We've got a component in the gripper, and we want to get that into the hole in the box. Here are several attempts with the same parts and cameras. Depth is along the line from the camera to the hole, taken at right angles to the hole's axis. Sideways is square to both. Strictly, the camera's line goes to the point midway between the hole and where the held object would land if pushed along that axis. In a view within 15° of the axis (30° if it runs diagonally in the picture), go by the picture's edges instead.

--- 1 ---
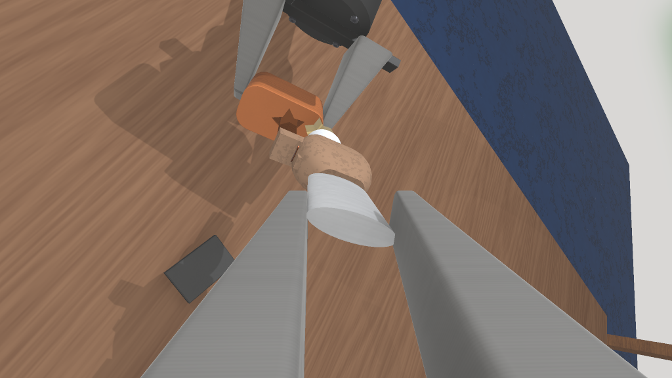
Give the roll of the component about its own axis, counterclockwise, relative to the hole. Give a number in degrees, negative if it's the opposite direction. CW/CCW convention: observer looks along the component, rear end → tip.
-1
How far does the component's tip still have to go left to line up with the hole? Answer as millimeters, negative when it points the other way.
17.0
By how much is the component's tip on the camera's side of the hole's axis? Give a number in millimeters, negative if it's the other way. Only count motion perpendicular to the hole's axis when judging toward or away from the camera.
-0.1
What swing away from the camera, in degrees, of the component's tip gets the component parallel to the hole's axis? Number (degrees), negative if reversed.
-5
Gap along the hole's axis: 3.1 mm

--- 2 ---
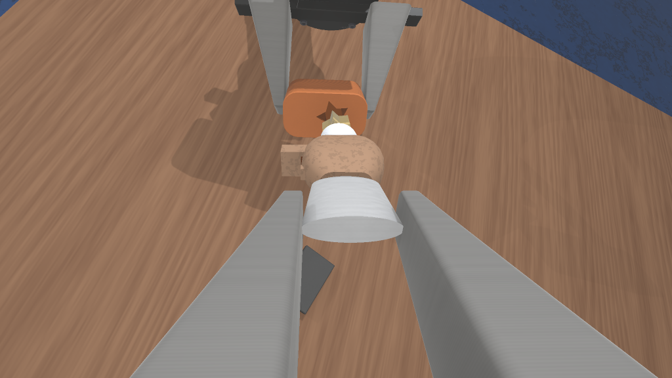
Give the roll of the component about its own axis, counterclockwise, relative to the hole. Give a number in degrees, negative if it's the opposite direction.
1
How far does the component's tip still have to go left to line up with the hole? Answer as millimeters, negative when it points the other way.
1.2
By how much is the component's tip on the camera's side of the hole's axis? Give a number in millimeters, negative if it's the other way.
-1.6
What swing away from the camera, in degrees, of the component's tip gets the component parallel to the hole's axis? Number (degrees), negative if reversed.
0
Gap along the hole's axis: 4.6 mm

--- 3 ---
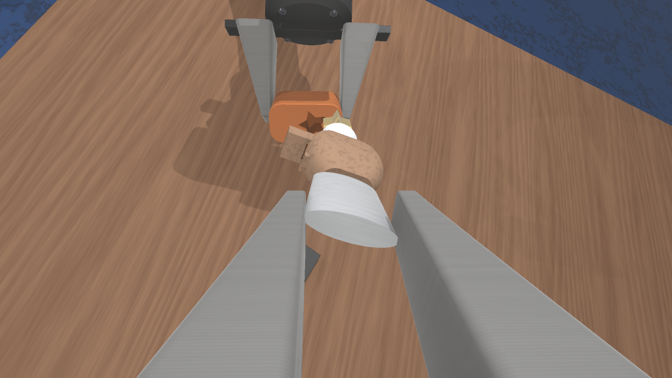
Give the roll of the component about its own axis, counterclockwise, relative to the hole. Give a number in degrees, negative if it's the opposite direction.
-21
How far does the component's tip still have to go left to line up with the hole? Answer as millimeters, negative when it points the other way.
14.0
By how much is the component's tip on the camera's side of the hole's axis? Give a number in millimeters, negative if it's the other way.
11.2
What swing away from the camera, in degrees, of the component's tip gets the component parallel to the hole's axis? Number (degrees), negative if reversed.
0
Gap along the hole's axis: 27.4 mm

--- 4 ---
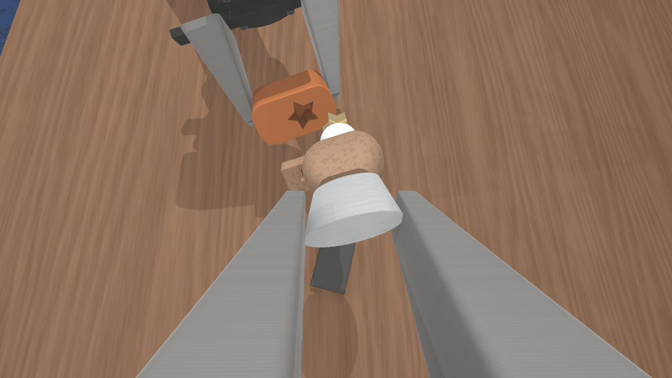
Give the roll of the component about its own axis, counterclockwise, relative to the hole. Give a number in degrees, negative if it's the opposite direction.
2
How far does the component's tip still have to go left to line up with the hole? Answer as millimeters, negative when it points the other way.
15.8
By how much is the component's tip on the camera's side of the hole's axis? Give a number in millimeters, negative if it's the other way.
-6.5
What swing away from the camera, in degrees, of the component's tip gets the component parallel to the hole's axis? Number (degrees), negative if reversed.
-7
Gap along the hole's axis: 12.0 mm

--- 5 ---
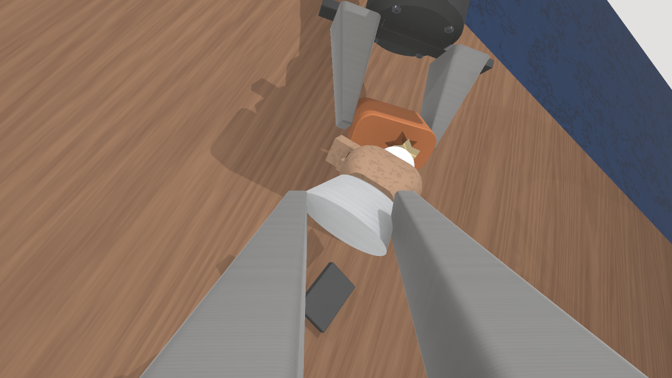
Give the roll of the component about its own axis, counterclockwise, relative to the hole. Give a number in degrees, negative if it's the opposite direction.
-5
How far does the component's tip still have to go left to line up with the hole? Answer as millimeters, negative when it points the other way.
1.5
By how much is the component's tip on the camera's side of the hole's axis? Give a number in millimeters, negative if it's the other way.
-1.6
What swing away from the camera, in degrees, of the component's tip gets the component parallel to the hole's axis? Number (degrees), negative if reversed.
-24
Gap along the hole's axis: 4.9 mm
